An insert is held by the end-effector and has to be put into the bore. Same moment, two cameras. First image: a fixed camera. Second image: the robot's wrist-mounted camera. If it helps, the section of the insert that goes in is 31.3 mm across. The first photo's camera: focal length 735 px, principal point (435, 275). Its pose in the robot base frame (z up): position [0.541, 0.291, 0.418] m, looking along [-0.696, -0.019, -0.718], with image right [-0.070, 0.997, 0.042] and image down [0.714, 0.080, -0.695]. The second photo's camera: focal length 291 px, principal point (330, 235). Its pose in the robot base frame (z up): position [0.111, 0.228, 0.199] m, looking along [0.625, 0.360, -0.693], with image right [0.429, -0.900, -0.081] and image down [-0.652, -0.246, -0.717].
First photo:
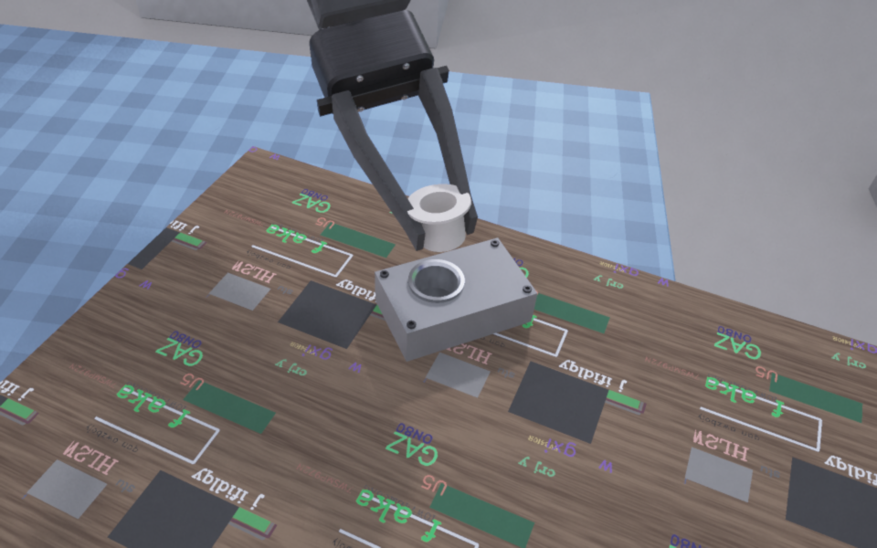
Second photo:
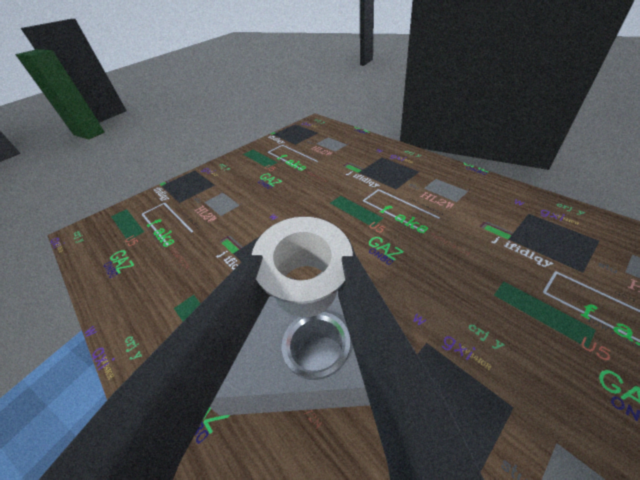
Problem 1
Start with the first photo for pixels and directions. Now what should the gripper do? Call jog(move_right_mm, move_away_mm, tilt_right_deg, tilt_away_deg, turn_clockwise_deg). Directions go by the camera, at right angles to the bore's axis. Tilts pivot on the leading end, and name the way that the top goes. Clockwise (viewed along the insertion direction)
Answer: jog(-2.2, 5.5, 8, -5, 0)
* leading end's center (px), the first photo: (442, 237)
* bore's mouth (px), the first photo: (436, 279)
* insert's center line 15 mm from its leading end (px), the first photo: (440, 219)
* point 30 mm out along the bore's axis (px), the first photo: (438, 249)
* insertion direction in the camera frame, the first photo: [-0.04, 0.70, 0.72]
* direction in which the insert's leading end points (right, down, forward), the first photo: [0.10, 0.76, 0.64]
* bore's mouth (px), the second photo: (315, 341)
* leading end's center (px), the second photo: (305, 287)
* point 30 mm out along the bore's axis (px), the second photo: (309, 315)
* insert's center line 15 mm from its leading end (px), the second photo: (304, 271)
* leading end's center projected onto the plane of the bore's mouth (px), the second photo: (316, 332)
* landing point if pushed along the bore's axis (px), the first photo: (439, 284)
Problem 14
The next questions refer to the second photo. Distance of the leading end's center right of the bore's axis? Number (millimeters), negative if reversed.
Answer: 2
